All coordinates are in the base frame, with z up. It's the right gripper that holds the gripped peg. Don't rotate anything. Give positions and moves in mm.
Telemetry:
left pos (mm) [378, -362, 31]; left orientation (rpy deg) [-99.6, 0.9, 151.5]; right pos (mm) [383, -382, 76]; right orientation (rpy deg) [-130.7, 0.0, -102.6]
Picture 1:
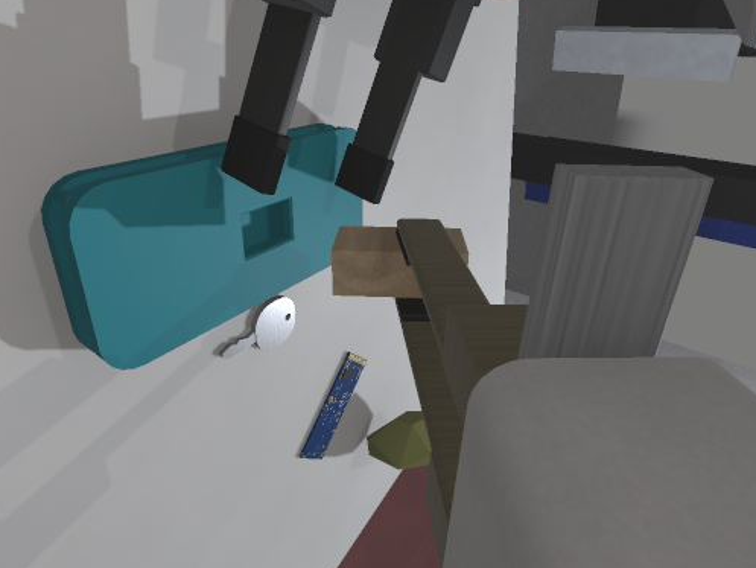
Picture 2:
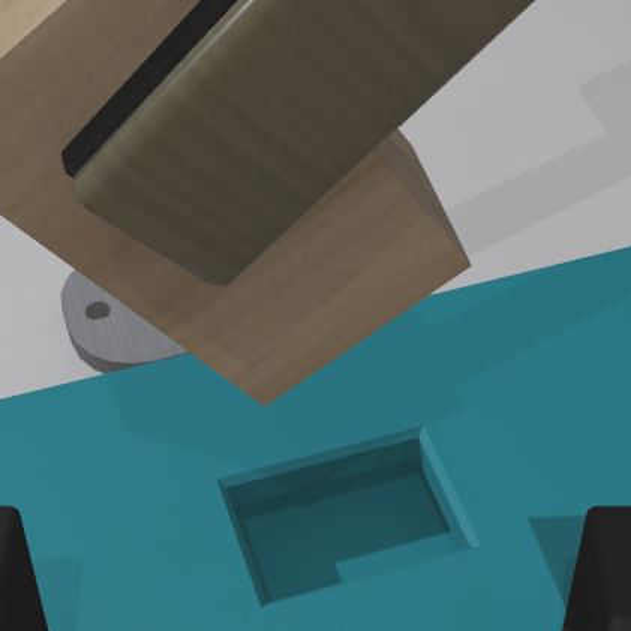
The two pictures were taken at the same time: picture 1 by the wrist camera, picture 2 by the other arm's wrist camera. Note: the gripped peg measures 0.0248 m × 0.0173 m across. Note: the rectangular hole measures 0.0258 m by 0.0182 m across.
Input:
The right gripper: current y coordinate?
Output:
-382 mm
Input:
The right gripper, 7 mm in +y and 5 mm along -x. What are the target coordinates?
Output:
[378, -375, 76]
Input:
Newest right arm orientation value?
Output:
[-130.7, 0.0, -102.6]
